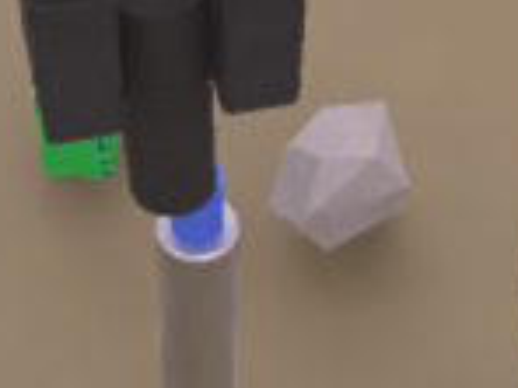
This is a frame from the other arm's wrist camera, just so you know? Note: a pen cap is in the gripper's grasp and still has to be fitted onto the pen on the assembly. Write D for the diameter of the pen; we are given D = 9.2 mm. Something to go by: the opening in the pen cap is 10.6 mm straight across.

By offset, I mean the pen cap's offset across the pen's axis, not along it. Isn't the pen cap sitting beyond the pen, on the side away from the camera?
No
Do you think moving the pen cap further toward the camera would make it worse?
Yes
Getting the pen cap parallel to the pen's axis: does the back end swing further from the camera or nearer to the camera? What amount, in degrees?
further, 1°
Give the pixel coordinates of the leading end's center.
(172, 182)
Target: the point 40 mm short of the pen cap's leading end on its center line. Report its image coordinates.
(159, 13)
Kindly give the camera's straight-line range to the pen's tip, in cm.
28.1 cm
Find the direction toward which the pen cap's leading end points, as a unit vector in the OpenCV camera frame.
[0.06, 0.53, 0.85]
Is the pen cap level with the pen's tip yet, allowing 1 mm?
yes
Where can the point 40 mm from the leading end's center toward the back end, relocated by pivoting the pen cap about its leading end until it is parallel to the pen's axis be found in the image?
(168, 9)
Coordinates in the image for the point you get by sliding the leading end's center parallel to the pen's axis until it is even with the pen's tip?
(172, 183)
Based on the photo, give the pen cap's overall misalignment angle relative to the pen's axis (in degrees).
2°
